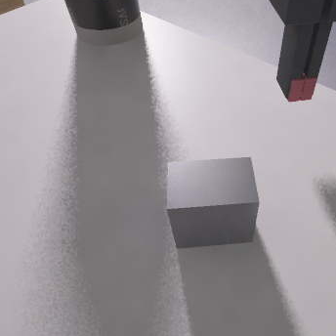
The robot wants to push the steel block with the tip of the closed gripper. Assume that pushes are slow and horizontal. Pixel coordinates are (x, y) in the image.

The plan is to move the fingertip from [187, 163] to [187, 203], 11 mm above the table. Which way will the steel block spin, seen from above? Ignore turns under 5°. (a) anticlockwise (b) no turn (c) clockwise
a
